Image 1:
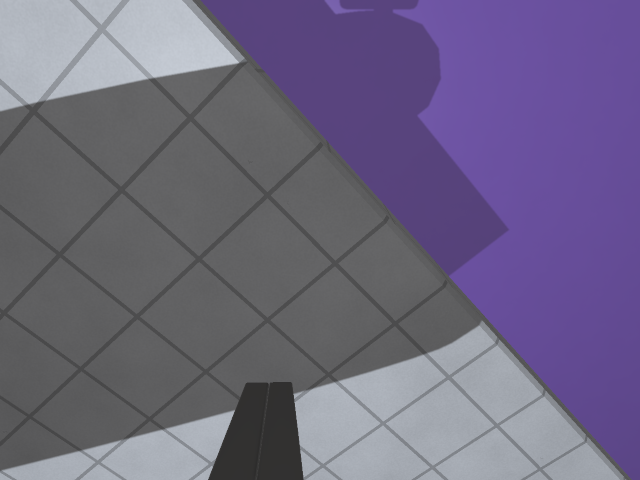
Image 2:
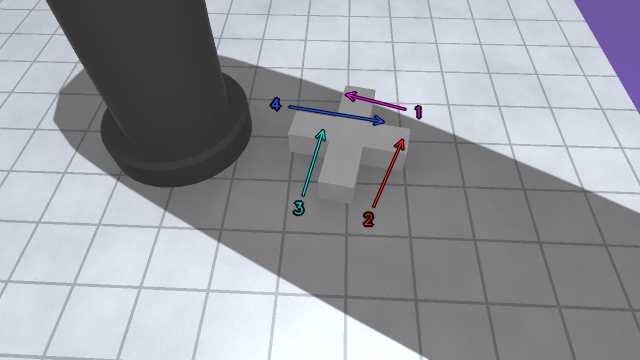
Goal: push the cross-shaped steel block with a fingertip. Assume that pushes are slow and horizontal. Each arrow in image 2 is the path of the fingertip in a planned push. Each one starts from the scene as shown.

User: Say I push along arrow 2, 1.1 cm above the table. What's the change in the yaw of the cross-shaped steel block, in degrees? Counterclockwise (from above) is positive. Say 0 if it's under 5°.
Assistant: 29

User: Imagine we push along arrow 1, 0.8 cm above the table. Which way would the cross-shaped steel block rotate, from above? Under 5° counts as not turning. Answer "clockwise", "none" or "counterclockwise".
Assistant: counterclockwise
